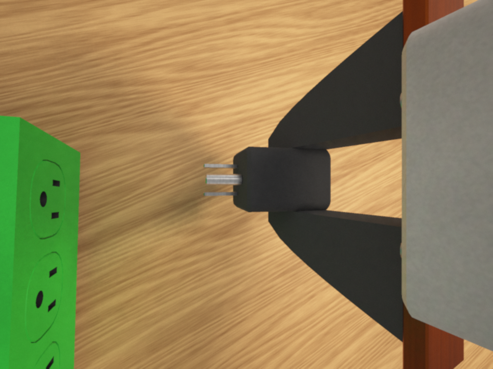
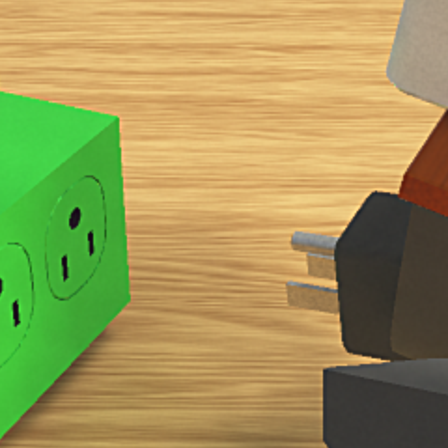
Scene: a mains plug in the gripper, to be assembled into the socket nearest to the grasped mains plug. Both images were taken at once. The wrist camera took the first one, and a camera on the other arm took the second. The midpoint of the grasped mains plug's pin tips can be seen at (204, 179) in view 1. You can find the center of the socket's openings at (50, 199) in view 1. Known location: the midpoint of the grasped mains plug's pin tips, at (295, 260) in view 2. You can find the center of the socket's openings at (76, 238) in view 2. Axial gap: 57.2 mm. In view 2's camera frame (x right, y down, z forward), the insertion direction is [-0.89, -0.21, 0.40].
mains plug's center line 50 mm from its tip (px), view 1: (308, 180)
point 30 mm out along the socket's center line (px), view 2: (181, 265)
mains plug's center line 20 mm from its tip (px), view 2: (374, 273)
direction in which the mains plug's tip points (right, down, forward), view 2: [-0.89, -0.13, 0.44]
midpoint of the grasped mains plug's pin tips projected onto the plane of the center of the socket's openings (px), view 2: (91, 209)
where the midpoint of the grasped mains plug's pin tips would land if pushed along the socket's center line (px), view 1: (46, 177)

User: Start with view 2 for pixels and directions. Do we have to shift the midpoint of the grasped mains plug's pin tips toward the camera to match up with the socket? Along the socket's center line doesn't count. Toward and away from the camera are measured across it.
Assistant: yes

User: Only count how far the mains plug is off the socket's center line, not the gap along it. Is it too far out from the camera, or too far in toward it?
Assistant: Too far out from the camera, 4.0 mm.

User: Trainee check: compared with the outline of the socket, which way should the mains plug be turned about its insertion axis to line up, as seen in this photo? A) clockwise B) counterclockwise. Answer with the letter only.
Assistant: A

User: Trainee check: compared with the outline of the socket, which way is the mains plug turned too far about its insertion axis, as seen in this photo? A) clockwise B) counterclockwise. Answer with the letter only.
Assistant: B

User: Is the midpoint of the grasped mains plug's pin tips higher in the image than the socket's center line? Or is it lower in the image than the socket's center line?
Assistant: higher

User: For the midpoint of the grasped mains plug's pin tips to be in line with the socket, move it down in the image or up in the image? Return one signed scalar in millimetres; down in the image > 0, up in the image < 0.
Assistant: 8.0

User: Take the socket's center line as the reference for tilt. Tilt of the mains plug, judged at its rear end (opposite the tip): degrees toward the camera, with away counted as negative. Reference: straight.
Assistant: 2.7°

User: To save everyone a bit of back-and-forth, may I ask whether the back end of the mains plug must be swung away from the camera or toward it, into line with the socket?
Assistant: Away

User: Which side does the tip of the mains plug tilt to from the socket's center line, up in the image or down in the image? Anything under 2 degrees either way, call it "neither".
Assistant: down

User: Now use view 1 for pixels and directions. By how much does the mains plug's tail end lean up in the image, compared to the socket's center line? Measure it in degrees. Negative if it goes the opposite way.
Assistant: 0.5
